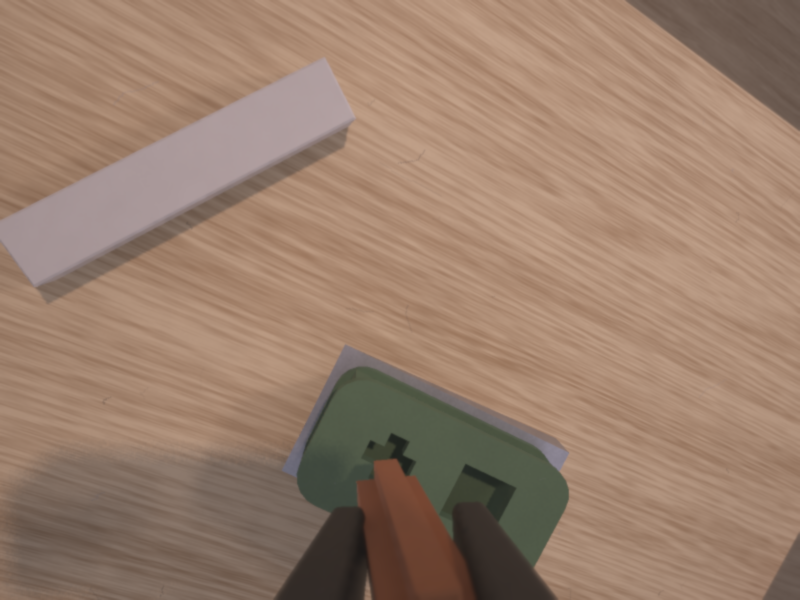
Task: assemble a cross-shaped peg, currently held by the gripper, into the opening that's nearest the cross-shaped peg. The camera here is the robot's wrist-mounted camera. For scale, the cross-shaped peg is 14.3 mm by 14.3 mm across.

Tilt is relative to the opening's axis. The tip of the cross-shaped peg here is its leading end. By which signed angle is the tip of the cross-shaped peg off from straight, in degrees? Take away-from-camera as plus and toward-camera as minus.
+8°
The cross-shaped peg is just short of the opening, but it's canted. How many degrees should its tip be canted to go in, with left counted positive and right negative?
-4°
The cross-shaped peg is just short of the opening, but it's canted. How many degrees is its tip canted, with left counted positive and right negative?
+4°
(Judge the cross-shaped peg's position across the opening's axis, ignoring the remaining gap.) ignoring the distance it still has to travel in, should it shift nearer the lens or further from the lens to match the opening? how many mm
further from the lens, 1.2 mm
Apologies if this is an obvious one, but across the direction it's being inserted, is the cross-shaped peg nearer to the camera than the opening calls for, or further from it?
nearer
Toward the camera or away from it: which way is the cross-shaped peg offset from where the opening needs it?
Toward
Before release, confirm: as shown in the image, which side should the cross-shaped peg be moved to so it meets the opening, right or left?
Right
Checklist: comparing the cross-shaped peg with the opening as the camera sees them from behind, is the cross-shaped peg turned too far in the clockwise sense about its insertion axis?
No
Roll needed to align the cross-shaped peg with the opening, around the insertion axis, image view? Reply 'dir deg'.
cw 29
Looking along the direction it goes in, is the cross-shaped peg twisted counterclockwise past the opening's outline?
Yes.
